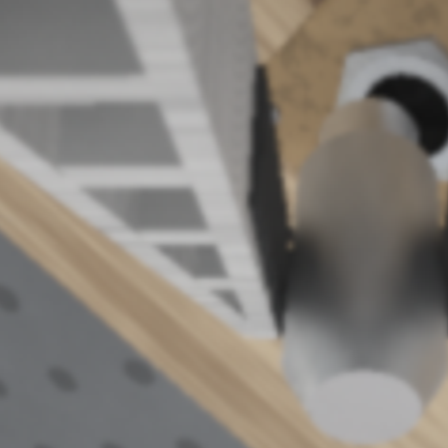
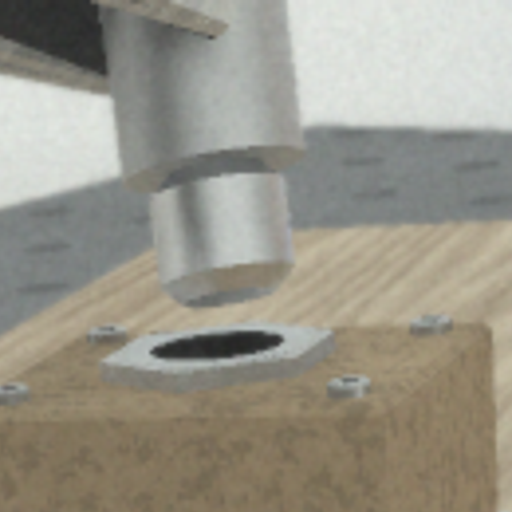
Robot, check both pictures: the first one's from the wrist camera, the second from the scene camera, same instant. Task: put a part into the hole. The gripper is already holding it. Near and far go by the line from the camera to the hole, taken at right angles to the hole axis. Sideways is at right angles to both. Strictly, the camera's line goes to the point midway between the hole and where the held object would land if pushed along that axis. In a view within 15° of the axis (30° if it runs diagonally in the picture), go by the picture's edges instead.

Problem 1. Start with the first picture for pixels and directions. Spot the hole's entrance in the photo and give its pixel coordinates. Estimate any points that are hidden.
(408, 117)

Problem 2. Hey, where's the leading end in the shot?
(368, 132)

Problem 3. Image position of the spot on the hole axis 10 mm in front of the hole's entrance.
(386, 150)

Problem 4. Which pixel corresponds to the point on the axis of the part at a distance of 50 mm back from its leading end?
(364, 375)

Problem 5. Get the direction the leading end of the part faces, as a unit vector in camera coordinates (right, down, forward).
[0.05, -0.74, 0.67]

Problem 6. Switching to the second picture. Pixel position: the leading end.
(229, 297)

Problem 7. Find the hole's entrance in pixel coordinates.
(217, 346)

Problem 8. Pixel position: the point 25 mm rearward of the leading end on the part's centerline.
(200, 68)

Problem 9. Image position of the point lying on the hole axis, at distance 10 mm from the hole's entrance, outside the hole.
(211, 255)

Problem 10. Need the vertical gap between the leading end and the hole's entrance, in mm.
6.0 mm

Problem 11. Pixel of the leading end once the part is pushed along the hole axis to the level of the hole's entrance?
(233, 351)

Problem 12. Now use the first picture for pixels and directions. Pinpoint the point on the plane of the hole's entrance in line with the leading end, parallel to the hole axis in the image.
(381, 113)

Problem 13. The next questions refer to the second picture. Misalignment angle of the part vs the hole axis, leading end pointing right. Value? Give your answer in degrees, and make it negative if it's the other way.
+3.6

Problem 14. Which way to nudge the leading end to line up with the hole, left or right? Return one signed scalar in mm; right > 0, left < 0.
-1.7

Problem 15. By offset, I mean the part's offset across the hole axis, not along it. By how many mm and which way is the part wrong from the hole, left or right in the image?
1.7 mm right

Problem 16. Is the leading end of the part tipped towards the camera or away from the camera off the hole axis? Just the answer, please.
towards

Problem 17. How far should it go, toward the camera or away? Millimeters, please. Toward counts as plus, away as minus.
-4.0 mm

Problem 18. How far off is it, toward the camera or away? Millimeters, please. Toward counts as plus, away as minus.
+4.0 mm
